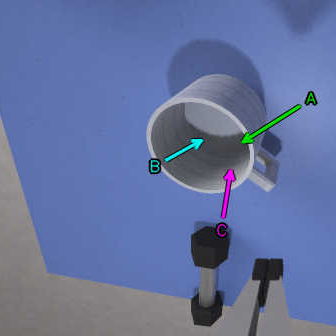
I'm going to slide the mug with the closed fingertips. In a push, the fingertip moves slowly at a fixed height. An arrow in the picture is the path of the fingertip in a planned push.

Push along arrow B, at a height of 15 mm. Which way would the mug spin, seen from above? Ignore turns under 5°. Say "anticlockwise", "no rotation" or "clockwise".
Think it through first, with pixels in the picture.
The push goes from [166, 159] to [201, 140].
In the picture, it goes mostly right.
The center of mass is at [222, 132]. Projected to the push's height, it's at [226, 126].
The push's line passes through the center of mass.
Pushing right, through the center of mass, slides it with almost no turn.
Answer: no rotation
